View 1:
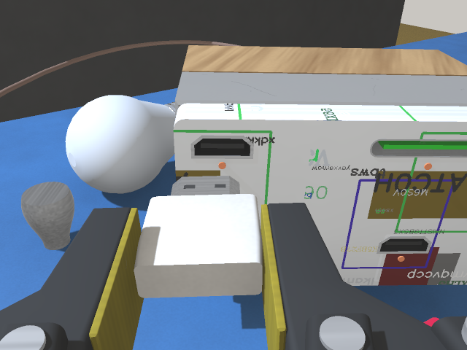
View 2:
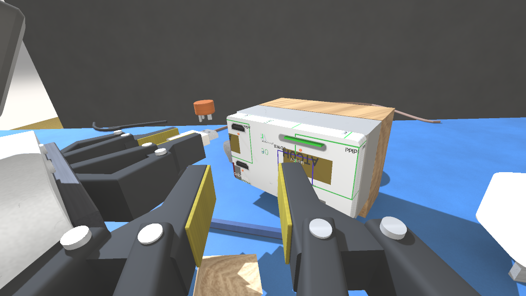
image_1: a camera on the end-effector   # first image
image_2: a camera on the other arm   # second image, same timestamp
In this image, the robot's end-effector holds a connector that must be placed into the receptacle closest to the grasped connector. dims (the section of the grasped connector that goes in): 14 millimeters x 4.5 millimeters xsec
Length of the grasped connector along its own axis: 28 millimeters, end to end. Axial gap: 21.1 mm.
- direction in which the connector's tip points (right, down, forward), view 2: [0.66, -0.34, 0.67]
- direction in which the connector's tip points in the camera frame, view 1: [-0.02, -0.50, 0.86]
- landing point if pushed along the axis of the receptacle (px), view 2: (234, 124)
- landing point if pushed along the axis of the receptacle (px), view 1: (208, 141)
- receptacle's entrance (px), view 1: (222, 147)

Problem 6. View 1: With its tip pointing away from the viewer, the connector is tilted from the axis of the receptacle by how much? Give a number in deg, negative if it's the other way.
0

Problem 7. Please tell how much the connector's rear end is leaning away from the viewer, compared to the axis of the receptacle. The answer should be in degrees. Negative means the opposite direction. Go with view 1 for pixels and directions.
0

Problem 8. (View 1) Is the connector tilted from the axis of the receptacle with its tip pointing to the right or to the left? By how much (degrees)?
right, 1 deg
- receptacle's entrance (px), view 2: (237, 127)

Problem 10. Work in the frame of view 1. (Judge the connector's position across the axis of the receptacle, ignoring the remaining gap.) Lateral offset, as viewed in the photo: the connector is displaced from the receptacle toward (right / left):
Left
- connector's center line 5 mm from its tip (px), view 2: (206, 134)
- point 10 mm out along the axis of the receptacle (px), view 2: (227, 131)
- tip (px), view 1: (206, 184)
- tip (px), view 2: (212, 132)

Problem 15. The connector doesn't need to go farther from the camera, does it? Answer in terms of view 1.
Yes, it does.

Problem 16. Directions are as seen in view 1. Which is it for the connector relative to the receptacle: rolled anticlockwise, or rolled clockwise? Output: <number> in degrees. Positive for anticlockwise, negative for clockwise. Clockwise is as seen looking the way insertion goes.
2

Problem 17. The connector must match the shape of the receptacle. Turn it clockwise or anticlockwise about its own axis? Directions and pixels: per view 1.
clockwise
